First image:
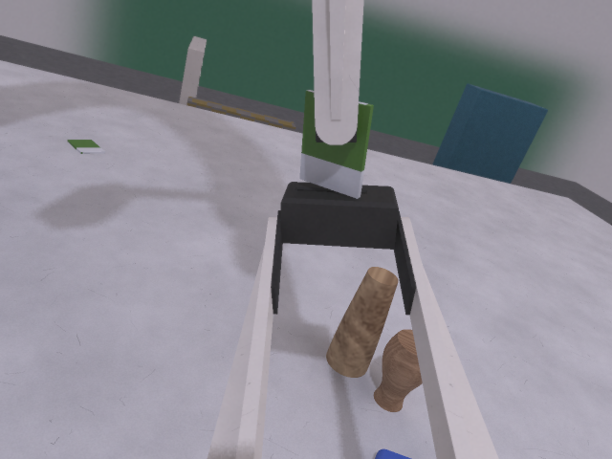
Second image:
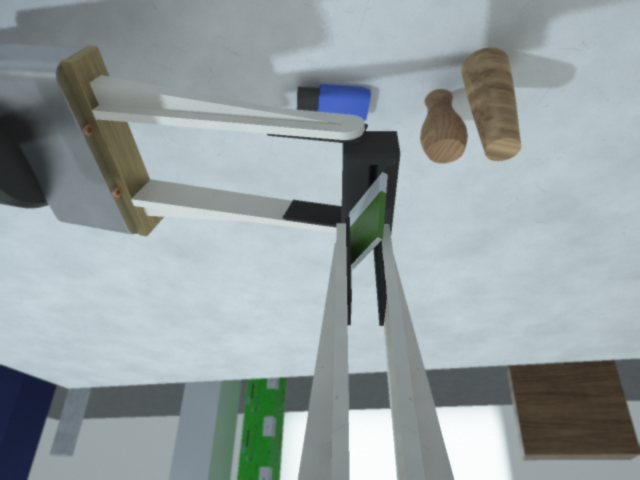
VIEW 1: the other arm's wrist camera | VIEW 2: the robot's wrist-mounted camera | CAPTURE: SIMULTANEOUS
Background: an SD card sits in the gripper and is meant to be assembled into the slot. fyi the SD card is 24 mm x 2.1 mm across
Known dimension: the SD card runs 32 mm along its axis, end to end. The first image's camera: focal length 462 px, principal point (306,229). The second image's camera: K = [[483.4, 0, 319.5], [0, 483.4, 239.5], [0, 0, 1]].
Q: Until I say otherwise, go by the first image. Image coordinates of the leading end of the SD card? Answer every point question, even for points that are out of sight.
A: (329,188)

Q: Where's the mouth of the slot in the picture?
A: (331,190)

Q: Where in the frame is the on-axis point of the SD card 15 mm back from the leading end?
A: (333,148)

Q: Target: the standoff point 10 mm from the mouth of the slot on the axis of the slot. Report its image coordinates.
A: (332,163)

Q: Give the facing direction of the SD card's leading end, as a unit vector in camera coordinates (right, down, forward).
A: [-0.07, 0.86, 0.51]

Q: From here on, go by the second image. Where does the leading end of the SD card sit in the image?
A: (367,194)

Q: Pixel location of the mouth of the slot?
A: (372,193)

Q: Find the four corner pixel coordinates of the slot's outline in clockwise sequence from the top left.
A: (370,165), (378,165), (373,217), (367,217)

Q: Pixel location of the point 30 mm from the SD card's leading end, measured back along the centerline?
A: (361,253)

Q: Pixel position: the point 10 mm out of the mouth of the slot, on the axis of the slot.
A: (373,210)

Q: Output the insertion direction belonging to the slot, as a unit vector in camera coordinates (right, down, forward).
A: [0.03, -0.69, 0.73]

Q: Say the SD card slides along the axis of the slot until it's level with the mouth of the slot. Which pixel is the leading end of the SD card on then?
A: (367,191)

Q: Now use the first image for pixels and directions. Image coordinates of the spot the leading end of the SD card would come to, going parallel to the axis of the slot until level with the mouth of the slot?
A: (328,191)

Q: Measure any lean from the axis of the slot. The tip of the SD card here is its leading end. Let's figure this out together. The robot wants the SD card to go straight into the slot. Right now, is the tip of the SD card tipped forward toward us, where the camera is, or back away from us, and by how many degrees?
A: Back away from us, 7 degrees.

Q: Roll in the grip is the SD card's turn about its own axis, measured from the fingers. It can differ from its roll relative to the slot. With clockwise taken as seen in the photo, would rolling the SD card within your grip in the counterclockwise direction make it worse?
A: No

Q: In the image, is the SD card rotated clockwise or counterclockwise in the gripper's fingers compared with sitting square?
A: clockwise

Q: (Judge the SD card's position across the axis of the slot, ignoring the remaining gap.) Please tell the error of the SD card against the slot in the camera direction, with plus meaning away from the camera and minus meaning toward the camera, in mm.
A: -1.8 mm

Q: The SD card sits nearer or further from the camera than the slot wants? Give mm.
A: Nearer, 1.8 mm.

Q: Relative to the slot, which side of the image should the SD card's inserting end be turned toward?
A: Right

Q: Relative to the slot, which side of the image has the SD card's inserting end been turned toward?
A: Left

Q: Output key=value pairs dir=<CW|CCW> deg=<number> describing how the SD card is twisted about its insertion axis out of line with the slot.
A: dir=CW deg=28

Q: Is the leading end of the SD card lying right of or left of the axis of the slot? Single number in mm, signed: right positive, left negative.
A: -0.7
